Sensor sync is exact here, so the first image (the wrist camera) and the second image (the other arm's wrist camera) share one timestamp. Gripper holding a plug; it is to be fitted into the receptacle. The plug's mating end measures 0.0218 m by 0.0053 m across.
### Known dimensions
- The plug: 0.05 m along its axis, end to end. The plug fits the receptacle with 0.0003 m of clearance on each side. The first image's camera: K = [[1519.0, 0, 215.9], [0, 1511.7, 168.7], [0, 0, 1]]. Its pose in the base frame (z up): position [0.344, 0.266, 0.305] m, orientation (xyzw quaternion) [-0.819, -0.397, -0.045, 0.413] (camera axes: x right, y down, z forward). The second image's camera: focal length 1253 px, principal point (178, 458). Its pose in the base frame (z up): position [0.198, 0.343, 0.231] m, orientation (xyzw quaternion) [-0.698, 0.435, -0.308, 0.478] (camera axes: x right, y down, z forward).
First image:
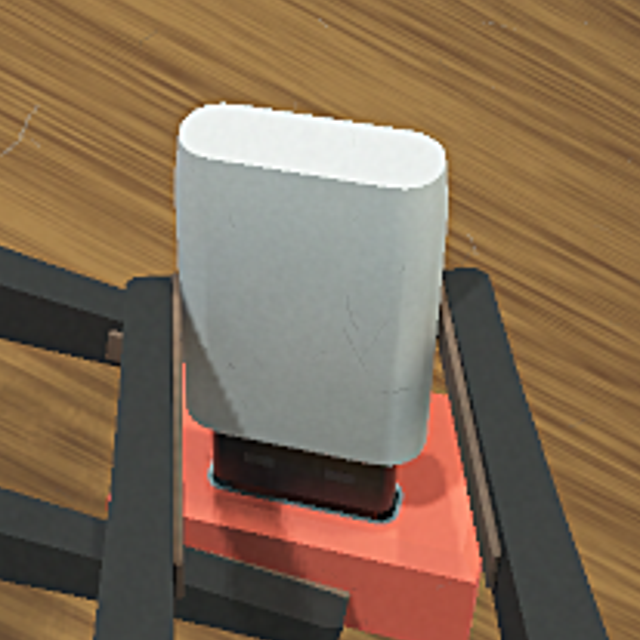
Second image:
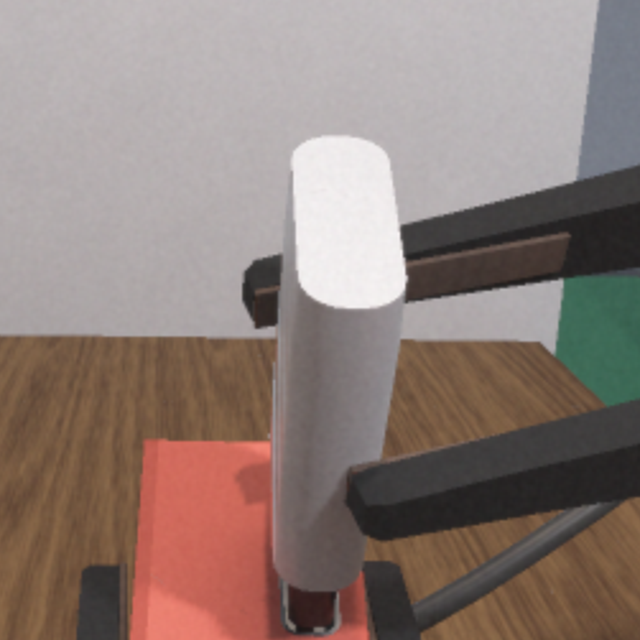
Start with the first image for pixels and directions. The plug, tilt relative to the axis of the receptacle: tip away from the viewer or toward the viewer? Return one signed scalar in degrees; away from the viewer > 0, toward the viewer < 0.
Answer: 0
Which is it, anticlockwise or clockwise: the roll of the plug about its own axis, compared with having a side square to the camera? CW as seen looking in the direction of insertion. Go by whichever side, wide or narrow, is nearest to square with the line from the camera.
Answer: clockwise
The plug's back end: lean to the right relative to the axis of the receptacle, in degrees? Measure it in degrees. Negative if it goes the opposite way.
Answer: -1
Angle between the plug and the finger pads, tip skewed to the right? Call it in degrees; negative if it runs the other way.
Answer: 1
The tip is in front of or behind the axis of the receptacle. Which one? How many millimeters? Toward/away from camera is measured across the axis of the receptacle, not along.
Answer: behind, 0.1 mm
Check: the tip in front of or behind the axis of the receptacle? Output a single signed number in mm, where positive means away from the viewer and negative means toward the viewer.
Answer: 0.1
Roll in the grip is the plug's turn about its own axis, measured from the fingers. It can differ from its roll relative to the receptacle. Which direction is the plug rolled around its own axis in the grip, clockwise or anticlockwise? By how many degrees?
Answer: clockwise, 18 deg
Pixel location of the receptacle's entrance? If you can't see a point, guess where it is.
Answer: (304, 484)
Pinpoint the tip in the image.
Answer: (303, 479)
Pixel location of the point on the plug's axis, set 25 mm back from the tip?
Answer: (306, 328)
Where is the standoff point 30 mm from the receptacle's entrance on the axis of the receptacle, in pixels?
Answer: (310, 301)
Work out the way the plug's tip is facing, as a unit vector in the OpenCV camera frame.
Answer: [0.02, 0.79, 0.61]
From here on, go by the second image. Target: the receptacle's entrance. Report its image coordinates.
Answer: (307, 558)
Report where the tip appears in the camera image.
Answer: (307, 555)
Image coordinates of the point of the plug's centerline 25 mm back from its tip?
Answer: (324, 408)
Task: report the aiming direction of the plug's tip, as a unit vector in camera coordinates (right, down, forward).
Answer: [0.00, 0.69, 0.73]
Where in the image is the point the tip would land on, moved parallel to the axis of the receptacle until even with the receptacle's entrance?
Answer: (306, 559)
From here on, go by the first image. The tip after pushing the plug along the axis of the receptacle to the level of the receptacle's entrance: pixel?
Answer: (303, 484)
